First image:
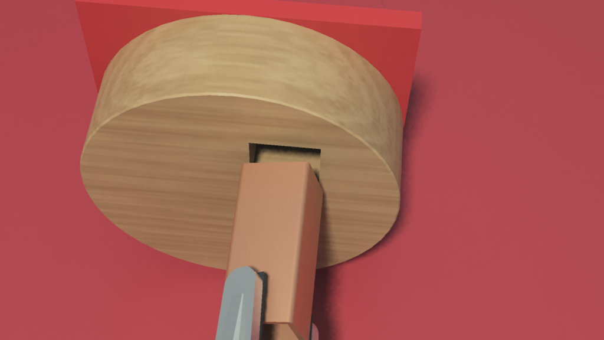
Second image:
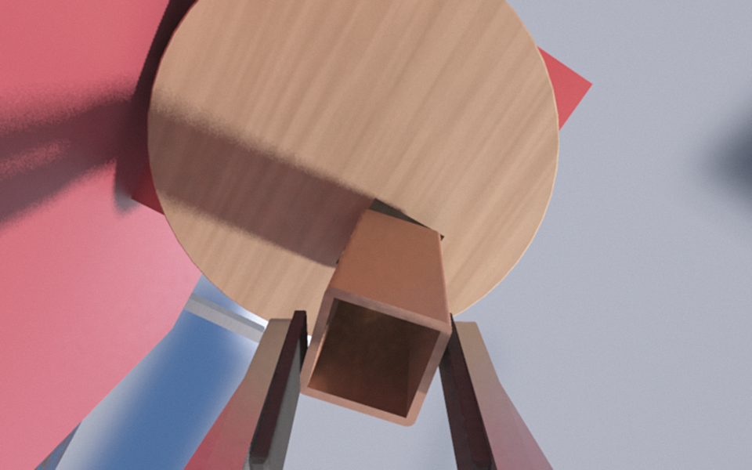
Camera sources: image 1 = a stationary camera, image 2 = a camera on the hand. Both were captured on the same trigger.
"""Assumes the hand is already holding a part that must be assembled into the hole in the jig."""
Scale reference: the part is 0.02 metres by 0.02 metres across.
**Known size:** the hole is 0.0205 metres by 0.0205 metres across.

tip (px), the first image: (283, 179)
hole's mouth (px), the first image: (284, 166)
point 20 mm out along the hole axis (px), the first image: (277, 225)
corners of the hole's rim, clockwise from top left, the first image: (248, 142), (320, 149), (318, 189), (250, 183)
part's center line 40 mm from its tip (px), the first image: (267, 311)
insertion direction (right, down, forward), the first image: [0.09, -0.82, 0.57]
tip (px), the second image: (390, 256)
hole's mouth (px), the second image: (389, 249)
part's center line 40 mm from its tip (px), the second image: (375, 338)
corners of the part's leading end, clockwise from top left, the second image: (363, 207), (441, 232), (415, 303), (341, 279)
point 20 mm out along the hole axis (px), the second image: (392, 285)
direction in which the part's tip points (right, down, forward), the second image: [0.09, -0.31, 0.95]
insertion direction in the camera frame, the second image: [-0.01, -0.37, 0.93]
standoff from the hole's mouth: 4.4 mm
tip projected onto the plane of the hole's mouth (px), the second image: (389, 249)
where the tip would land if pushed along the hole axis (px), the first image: (284, 166)

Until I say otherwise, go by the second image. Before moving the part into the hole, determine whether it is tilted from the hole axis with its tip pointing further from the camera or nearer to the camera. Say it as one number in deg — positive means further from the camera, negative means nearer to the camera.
4

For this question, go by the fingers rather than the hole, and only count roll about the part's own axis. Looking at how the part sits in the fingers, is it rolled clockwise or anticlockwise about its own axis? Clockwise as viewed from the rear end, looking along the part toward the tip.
clockwise

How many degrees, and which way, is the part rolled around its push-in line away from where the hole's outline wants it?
14° counterclockwise.

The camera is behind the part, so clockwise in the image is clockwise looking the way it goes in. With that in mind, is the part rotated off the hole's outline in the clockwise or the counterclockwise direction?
It's rotated off in the counterclockwise direction.

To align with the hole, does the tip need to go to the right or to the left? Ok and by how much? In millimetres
0.0 mm

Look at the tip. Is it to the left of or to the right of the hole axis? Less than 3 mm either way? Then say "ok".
ok

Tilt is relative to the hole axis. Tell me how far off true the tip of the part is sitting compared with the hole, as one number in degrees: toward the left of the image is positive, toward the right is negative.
-5°

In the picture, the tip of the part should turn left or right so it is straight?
left

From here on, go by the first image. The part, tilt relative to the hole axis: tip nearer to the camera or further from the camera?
nearer

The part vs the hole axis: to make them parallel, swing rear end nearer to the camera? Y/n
yes
